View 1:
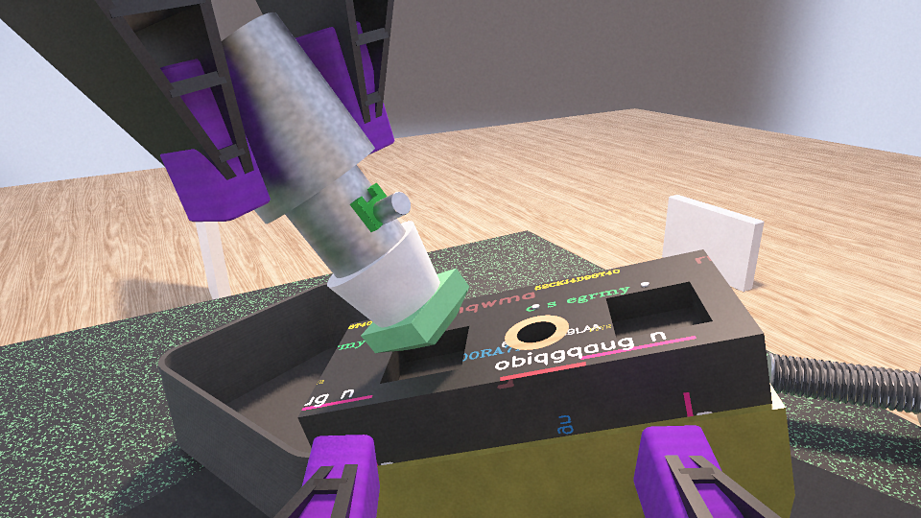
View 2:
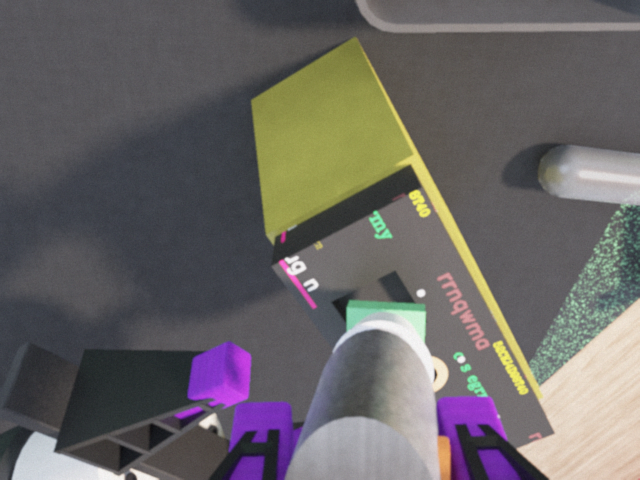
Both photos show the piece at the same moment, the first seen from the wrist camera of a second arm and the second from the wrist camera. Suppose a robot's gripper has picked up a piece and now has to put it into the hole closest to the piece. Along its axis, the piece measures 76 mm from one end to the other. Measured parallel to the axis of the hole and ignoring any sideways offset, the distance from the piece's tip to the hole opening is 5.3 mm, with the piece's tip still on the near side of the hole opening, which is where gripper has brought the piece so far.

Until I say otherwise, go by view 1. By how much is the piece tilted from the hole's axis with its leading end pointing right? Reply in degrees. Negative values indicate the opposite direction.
+18
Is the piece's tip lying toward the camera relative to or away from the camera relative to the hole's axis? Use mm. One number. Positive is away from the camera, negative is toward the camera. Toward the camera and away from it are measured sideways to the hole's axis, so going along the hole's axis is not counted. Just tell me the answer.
-1
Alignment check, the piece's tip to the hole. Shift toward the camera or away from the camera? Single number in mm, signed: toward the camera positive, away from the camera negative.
-1
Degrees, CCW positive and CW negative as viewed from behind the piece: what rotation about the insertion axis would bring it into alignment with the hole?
29°
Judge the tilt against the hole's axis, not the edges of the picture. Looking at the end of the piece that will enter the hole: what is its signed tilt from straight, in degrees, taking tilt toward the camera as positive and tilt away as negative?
4°
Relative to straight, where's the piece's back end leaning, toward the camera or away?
It's leaning away from the camera.
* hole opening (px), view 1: [426, 353]
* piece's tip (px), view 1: [432, 332]
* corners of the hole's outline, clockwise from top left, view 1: [397, 340], [469, 325], [461, 368], [379, 383]
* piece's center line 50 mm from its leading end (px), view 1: [301, 165]
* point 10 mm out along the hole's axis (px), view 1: [414, 318]
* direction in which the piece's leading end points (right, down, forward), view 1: [0.56, 0.77, 0.29]
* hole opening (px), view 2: [379, 312]
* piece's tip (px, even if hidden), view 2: [386, 331]
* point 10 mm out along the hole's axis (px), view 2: [383, 334]
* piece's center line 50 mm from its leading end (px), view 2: [372, 431]
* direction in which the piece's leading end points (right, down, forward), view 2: [0.17, -0.23, 0.96]
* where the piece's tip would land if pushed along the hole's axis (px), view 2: [384, 319]
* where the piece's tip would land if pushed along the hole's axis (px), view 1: [438, 351]
